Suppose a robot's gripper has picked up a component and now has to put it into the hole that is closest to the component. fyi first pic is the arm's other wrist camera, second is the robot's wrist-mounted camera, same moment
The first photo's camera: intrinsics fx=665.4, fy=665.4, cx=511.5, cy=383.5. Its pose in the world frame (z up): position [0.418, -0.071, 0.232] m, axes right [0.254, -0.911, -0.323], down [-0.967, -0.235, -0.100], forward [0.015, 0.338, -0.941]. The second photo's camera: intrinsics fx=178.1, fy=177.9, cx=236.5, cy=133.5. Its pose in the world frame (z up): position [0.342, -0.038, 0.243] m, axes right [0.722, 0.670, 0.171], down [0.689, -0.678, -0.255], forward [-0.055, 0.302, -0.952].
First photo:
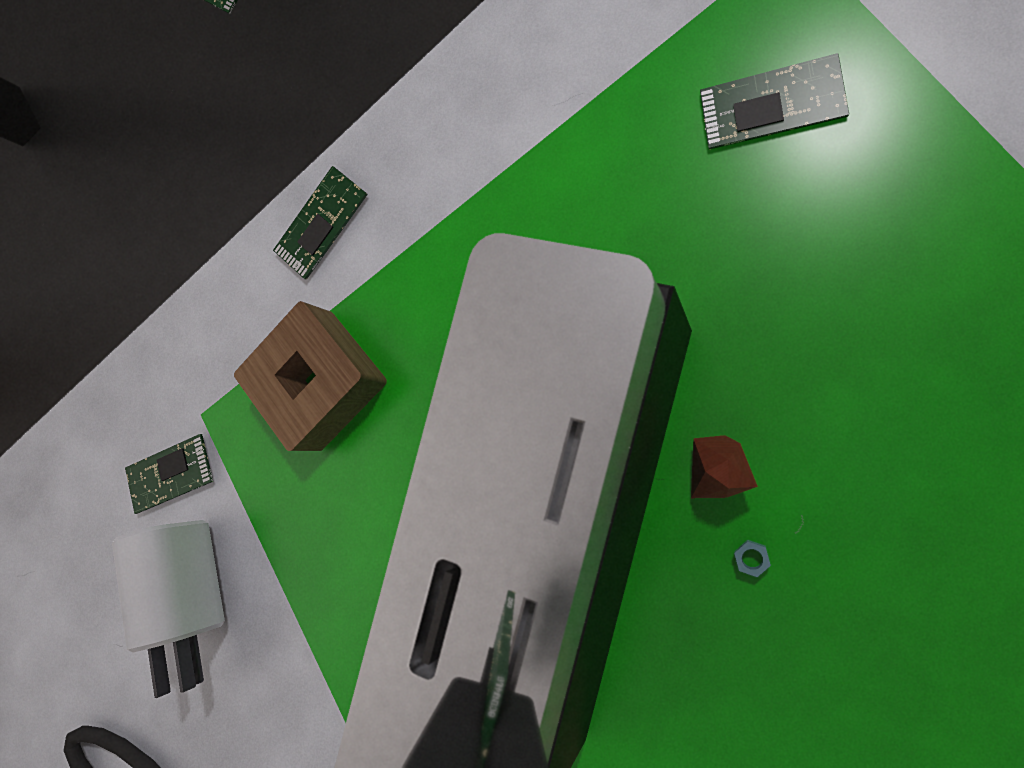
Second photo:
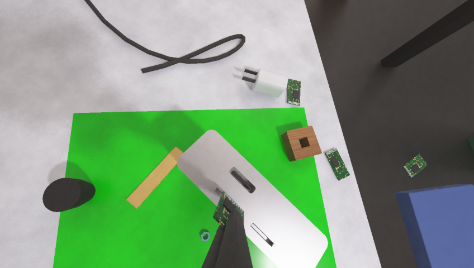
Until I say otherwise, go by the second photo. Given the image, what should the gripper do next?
Tilt the component's rear end 11 degrees right and 13 degrees toward the top of the picture, pivoting on its tip. Shift the component 4 mm left and 1 mm toward the top of the picture. Then push it straight in.
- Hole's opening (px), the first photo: x=517, y=652
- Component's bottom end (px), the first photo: x=498, y=641
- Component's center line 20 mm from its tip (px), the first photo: x=492, y=681
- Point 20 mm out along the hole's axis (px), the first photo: x=483, y=681
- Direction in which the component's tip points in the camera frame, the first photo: [0.03, 0.03, 1.00]
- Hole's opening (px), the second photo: x=225, y=198
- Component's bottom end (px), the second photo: x=232, y=201
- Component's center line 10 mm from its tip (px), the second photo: x=232, y=206
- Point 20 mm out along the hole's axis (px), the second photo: x=229, y=201
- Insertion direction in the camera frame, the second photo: [-0.17, 0.26, 0.95]
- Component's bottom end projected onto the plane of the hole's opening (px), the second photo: x=231, y=200
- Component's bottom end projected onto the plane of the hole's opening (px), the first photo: x=513, y=630
